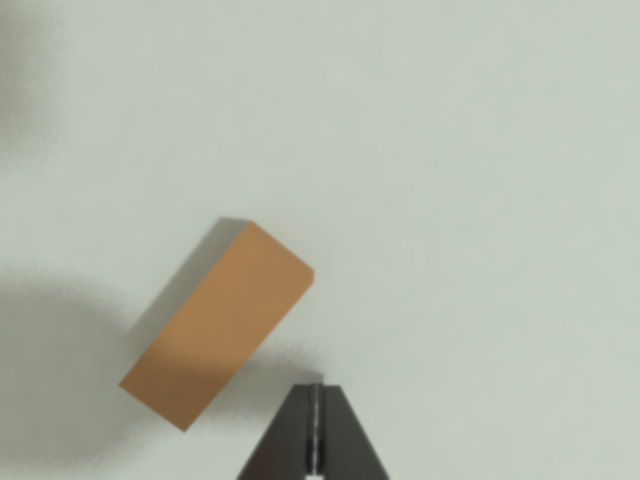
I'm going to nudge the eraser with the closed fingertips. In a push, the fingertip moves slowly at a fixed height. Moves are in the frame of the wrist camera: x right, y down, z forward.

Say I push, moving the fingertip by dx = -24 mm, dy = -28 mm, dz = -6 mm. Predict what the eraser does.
It slides, and turns counterclockwise by about 35° (seen from above).

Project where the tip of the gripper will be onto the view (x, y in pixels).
[231, 306]
